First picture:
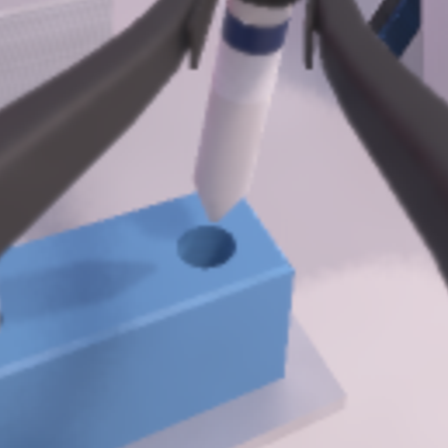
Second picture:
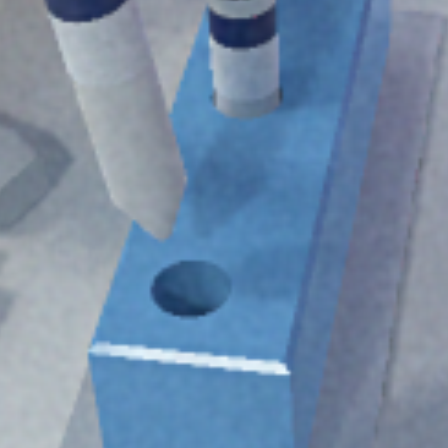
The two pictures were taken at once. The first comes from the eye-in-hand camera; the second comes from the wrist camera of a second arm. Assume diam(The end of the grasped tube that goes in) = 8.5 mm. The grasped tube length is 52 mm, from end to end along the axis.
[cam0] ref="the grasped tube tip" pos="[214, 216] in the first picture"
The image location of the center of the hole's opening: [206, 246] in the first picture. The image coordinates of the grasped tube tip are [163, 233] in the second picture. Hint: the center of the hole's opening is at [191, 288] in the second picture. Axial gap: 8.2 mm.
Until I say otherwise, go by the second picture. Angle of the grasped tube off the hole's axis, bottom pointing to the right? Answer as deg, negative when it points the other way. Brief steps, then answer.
Bottom at [163, 233]
30 mm back along its center line: [98, 25]
If it were straight, that would be at [137, 12]
The difference has a component of 40.1 px to the left
At about 10.13 px/mm, that's 40.1 / 10.13 = 4.0 mm
Its rear end leans asin(4.0 / 30) = 8° that way, so its bottom points to the right
=> 8

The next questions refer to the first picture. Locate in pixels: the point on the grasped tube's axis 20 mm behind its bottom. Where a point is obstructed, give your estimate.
[235, 115]

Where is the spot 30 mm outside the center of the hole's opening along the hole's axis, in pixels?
[213, 86]

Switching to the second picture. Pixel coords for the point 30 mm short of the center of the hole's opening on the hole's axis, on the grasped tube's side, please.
[170, 80]

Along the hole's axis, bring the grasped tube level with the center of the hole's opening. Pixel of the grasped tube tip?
[168, 285]

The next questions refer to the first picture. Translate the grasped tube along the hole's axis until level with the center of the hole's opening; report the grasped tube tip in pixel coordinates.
[212, 257]

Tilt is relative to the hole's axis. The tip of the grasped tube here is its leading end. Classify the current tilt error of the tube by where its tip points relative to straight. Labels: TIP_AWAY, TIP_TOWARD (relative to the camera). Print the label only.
TIP_AWAY

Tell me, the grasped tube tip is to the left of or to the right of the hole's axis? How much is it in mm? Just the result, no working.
1.0 mm right

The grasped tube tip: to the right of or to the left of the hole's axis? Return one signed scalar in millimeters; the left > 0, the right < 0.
-1.0
